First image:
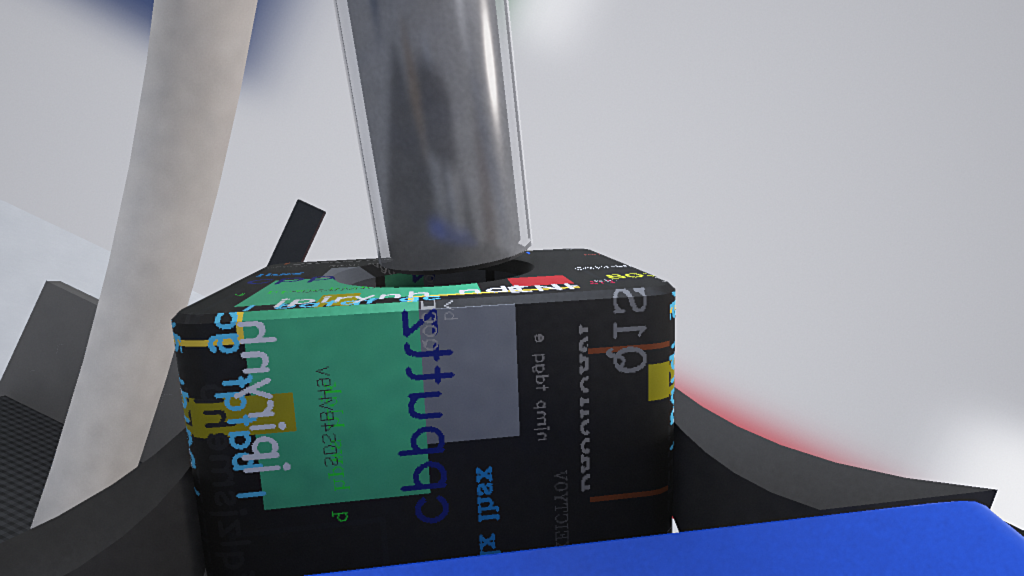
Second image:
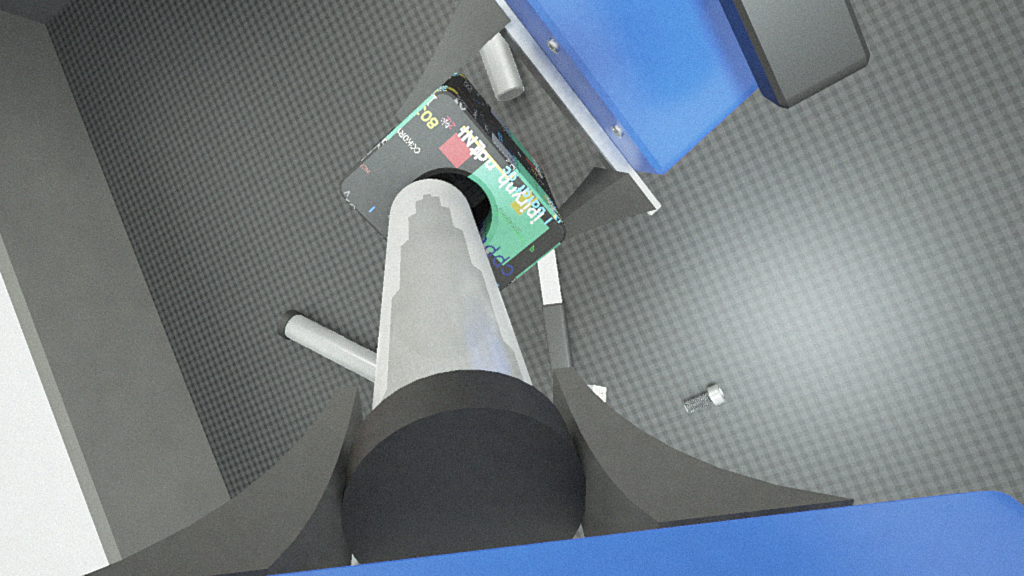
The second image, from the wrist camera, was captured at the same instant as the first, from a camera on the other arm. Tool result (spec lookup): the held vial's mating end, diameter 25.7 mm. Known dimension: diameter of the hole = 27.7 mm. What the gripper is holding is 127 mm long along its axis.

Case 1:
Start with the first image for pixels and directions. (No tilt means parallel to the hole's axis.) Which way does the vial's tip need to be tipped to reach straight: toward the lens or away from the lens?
Toward the lens, by 5°.

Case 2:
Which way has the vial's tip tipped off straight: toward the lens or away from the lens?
Away from the lens, by 5°.

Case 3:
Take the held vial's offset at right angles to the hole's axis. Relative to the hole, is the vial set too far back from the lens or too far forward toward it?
Too far back from the lens, 4.4 mm.

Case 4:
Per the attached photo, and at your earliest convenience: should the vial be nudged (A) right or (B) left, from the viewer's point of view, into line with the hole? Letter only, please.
B

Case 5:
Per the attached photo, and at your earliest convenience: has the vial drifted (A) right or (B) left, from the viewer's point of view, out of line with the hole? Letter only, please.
A

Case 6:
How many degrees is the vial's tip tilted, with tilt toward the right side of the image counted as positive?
5°

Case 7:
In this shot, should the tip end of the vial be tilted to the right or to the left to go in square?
It should be tilted to the left.

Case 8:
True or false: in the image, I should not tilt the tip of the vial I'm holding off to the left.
False
